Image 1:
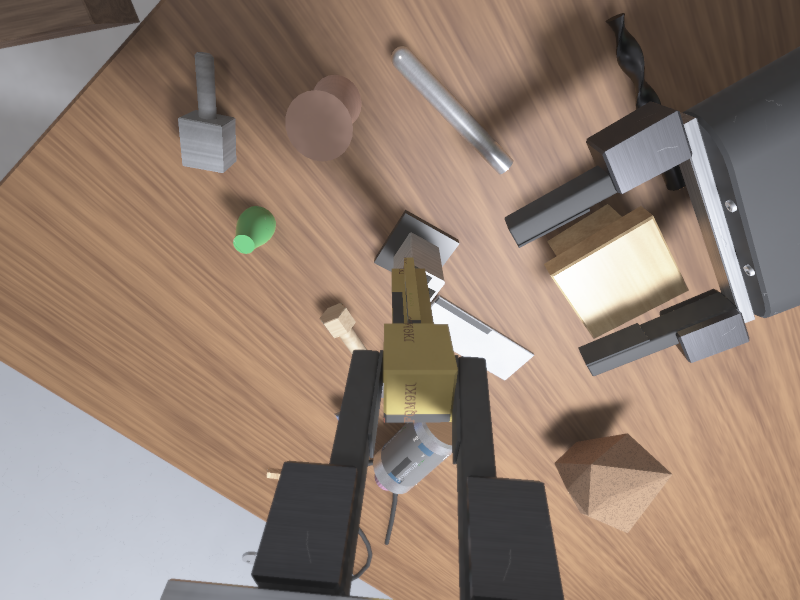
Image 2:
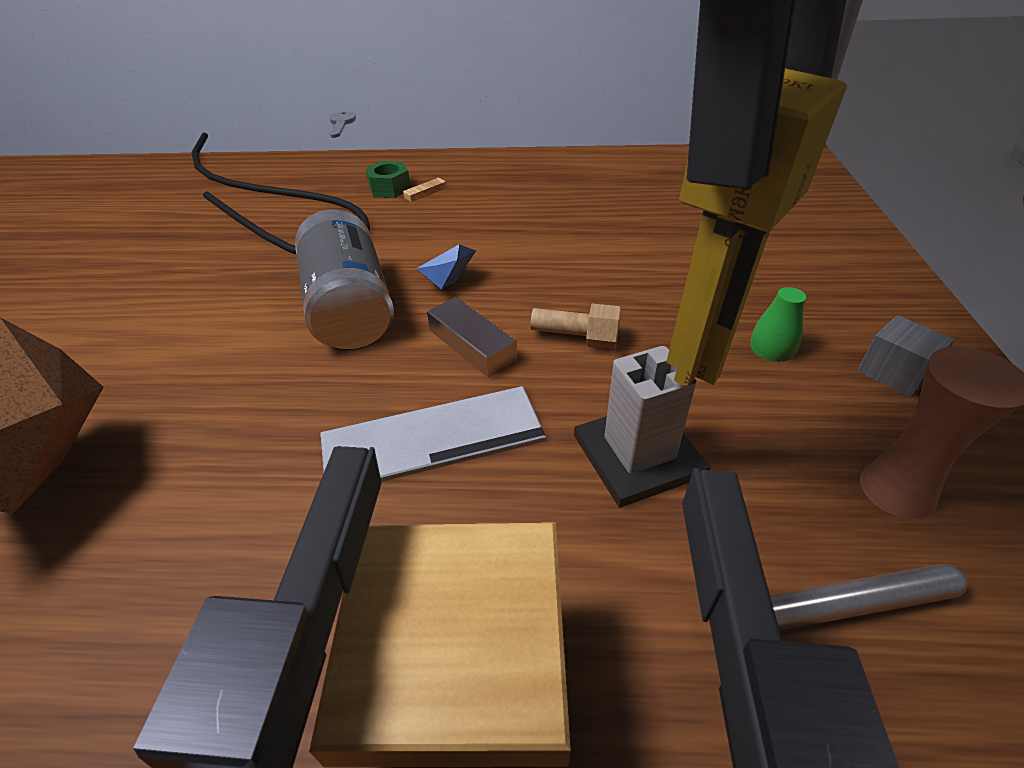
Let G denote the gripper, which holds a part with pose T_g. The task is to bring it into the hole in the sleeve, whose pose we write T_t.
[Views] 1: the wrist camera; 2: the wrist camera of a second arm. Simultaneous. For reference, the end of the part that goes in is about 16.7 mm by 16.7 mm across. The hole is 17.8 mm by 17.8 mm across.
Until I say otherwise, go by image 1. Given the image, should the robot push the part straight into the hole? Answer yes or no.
No. Tilt the part's tail end 2° farther from the camera, pivoting on its tip. Roll it 29° clockwise, as seen from its tail end. Move the part 4.8 mm right and 10.9 mm farther from the camera. Then slide it straight in.
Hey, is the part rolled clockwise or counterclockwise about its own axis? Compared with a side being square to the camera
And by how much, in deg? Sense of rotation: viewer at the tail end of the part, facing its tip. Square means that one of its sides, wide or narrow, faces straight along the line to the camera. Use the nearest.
6° clockwise
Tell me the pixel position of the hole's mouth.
[418, 287]
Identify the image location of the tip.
[408, 271]
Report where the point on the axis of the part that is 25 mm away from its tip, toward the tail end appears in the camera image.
[410, 297]
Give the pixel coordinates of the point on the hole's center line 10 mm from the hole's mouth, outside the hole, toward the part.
[419, 298]
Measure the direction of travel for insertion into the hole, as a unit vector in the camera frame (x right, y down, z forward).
[0.00, -0.56, 0.83]
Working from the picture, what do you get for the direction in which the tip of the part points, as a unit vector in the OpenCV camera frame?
[-0.02, -0.52, 0.85]
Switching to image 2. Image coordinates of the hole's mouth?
[654, 371]
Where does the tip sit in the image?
[692, 371]
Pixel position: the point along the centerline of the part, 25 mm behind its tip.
[709, 311]
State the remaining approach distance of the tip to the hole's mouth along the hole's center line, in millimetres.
1.5 mm
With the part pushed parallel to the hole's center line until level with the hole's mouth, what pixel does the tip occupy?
[691, 374]
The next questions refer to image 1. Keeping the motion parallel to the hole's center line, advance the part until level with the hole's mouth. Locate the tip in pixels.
[408, 270]
